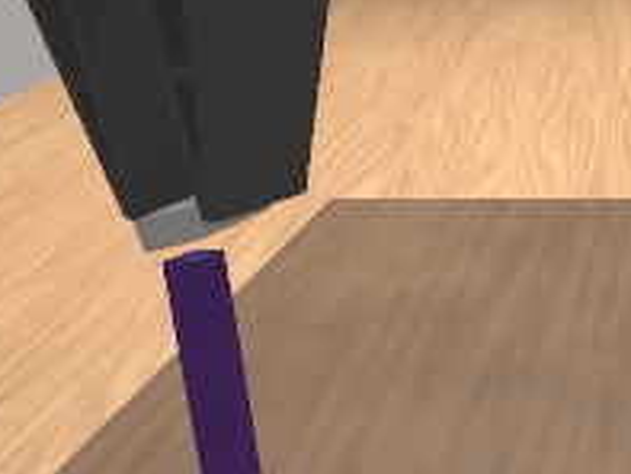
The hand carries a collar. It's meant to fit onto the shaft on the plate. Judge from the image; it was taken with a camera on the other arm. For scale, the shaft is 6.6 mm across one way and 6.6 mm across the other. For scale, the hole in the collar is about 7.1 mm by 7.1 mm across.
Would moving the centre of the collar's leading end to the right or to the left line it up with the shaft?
Left
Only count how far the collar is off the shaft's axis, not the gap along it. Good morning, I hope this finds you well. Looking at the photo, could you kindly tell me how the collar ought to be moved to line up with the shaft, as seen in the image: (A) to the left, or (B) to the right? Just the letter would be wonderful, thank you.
A
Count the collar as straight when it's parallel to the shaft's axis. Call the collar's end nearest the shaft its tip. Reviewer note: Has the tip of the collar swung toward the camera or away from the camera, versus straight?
The tip has swung 5.8° toward the camera.
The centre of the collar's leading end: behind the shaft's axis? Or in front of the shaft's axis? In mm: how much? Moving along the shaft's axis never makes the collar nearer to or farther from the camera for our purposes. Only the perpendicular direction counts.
Can't tell exactly from this view: probably between 0.0 mm and 10.0 mm behind. I'd look again from closer, or from another side.
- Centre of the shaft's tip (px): [193, 256]
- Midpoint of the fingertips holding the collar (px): [214, 206]
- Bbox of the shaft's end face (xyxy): [161, 249, 224, 262]
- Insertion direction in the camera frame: [0.18, 0.92, 0.34]
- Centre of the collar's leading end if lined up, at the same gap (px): [189, 237]
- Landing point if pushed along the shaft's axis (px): [210, 249]
